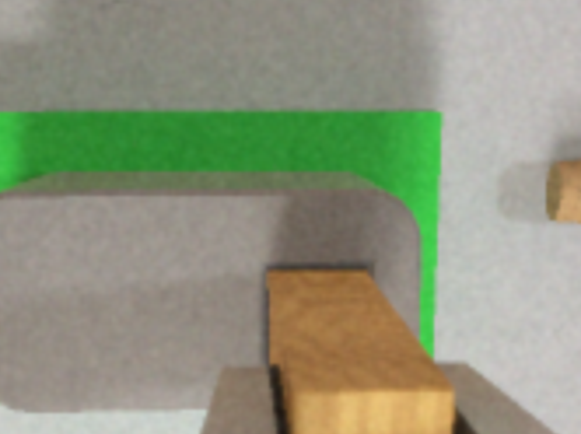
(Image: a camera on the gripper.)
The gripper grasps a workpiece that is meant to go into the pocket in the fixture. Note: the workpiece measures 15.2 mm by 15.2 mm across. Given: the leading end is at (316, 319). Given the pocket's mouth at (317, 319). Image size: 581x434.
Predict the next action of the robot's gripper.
It's lined up and straight, so slide it straight in.
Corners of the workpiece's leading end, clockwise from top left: (268, 271), (365, 270), (363, 365), (269, 366)
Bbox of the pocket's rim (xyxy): [267, 268, 368, 368]
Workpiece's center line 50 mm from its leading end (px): (348, 403)
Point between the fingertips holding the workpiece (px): (343, 387)
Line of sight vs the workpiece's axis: 12 deg
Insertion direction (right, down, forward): [-0.06, -0.32, 0.95]
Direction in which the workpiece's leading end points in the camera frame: [-0.06, -0.32, 0.94]
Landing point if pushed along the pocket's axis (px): (316, 317)
